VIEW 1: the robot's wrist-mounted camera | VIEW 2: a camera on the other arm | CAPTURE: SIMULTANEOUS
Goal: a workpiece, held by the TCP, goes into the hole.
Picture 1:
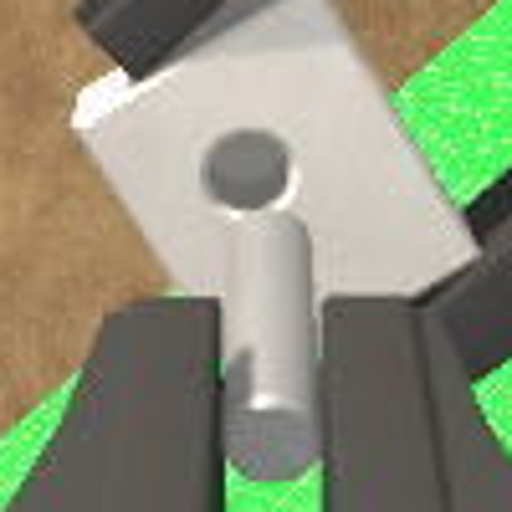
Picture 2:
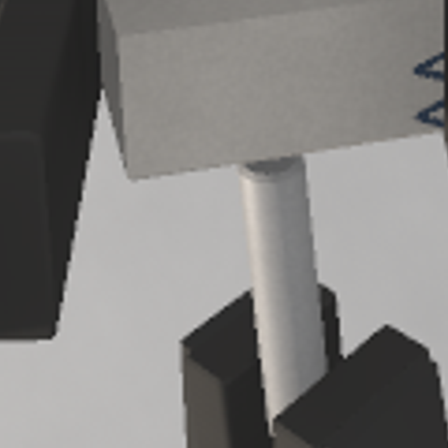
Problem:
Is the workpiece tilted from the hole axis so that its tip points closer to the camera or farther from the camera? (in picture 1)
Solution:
closer
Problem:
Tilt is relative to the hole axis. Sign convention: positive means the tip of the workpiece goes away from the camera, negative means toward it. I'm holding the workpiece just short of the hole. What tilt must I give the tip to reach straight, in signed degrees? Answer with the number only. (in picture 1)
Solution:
6.0
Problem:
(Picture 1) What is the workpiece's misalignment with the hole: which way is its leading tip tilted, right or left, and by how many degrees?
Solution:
Right, 2.5 degrees
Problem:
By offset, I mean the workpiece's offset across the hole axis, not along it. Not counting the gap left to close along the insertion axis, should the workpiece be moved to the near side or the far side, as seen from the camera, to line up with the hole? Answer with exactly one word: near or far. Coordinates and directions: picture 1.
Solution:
near
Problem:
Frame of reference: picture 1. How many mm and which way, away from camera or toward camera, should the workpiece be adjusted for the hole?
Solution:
4.6 mm toward the camera.
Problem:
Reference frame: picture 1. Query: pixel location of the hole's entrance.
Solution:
(249, 175)
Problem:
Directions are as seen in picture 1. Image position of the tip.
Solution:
(270, 242)
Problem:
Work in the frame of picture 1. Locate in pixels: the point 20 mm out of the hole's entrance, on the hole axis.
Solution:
(255, 233)
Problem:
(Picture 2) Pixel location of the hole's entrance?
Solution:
(228, 95)
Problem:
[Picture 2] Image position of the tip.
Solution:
(270, 157)
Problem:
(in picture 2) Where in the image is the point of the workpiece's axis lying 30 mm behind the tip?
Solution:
(294, 368)
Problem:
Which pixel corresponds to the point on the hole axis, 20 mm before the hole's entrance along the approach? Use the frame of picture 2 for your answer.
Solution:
(237, 255)
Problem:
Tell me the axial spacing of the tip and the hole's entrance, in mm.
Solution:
8.8 mm
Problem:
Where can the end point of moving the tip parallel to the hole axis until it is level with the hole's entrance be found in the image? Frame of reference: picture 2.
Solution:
(266, 87)
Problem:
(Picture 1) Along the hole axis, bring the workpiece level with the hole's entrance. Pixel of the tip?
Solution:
(267, 216)
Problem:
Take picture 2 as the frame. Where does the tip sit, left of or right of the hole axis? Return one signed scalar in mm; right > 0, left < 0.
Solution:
4.5
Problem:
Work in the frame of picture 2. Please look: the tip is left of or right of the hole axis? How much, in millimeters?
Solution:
right, 4.5 mm
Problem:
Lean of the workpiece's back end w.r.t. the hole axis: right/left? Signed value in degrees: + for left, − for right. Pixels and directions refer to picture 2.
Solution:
-3.3
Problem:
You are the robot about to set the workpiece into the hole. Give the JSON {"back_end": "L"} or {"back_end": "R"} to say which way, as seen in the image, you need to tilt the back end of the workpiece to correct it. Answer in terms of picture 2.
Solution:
{"back_end": "L"}
